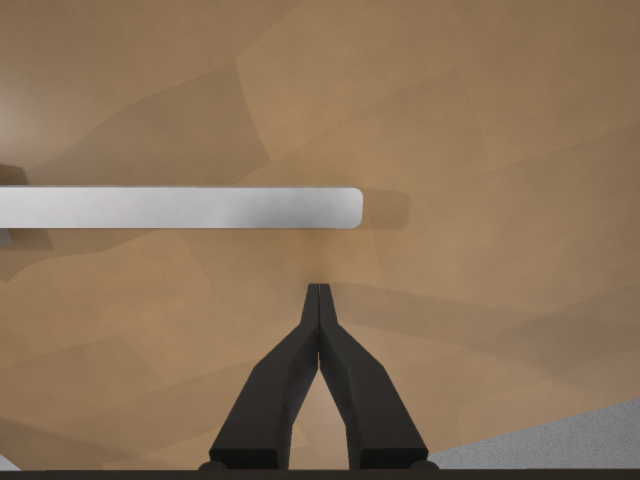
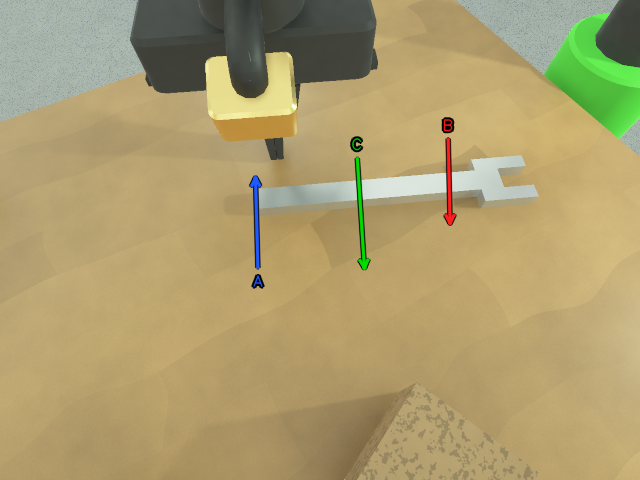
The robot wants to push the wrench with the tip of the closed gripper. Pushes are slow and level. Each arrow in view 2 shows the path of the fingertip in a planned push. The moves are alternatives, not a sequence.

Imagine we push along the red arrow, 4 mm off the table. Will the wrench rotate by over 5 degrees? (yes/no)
yes

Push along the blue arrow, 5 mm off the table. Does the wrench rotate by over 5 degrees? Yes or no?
Yes

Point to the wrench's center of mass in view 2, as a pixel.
(405, 189)
